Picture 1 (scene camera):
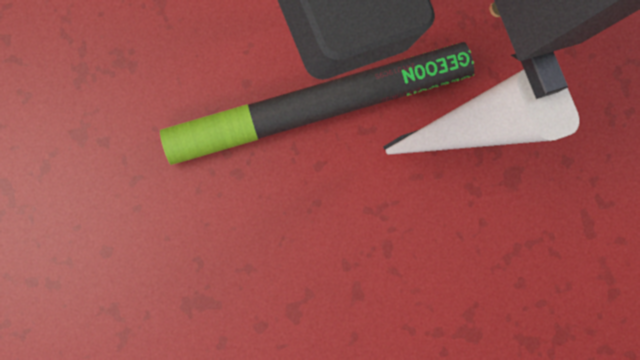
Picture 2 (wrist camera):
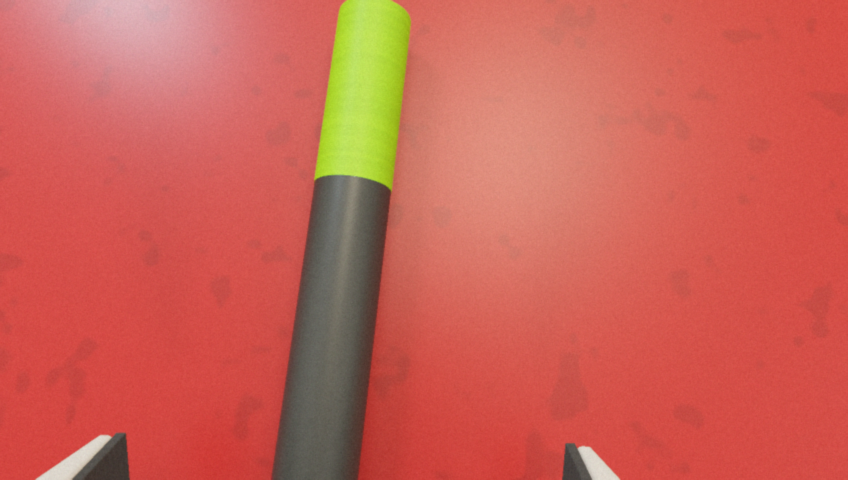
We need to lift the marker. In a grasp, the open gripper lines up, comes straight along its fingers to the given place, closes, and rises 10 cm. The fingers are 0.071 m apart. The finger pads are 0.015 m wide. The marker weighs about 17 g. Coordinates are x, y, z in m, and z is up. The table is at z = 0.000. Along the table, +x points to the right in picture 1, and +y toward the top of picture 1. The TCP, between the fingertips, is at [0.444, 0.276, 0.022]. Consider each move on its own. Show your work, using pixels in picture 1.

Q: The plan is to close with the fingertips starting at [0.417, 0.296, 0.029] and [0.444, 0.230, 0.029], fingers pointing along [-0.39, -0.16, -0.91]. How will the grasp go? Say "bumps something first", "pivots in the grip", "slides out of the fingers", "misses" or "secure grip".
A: Open fingertips: [305, 15] and [368, 169]
Their height above the table: 0.029 m
Way in: clear.
Between the pads: nothing. They close 0.011 m short of it.
Answer: misses

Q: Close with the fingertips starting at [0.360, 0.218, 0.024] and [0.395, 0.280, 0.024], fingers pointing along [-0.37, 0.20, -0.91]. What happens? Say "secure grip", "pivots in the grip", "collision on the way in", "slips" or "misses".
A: Open fingertips: [170, 199] and [253, 54]
Their height above the table: 0.024 m
Way in: clear.
Between the pads: nothing. They close 0.005 m short of it.
Answer: misses

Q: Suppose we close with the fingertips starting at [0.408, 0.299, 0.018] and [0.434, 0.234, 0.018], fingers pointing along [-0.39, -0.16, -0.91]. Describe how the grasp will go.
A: Open fingertips: [285, 14] and [345, 164]
Their height above the table: 0.018 m
Way in: clear.
The fingers overlap it by 0.001 m from their tips.
They meet a corner or a slope.
That's too steep for friction to hold.
Answer: It slips out as the fingers close.

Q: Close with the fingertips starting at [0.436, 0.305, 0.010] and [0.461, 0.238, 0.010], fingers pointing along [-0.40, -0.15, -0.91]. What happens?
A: Open fingertips: [348, 8] and [406, 155]
Their height above the table: 0.010 m
Way in: clear.
The fingers overlap it by 0.010 m from their tips.
Width at the pads: 0.015 m
Once gripped, the pads press on it head-on.
Weight: about 17 g
Center of mass: [317, 103]
The pads can hold that.
Answer: It's held firmly, and lifts cleanly.
